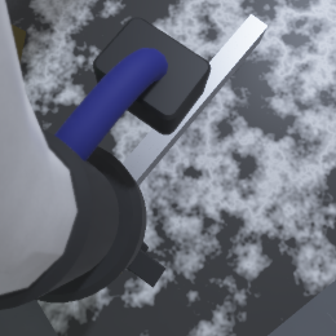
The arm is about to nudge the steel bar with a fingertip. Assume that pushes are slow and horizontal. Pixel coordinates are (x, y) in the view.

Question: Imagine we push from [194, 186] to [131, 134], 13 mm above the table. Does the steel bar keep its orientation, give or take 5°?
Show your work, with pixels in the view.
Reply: In the view, it goes mostly left.
The center of mass is at [189, 106].
The push's line passes below the center of mass.
Pushing left, below the center of mass, turns it clockwise.
Answer: No.
